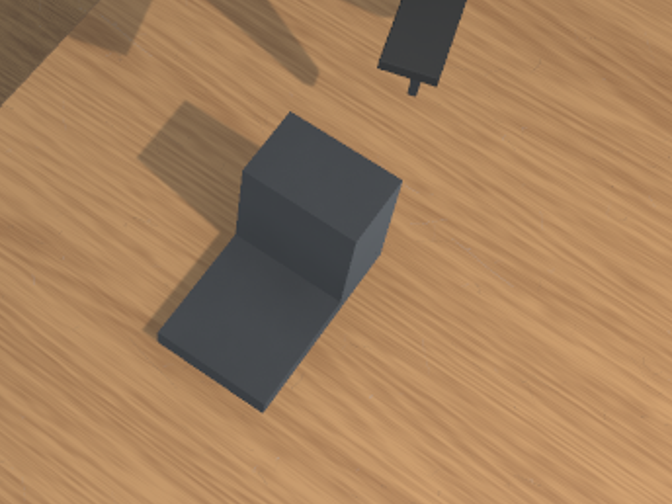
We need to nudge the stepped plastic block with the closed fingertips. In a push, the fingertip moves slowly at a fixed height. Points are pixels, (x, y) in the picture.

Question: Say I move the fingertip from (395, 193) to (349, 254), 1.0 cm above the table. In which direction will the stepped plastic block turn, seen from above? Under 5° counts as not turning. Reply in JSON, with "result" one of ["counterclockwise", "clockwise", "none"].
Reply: {"result": "clockwise"}
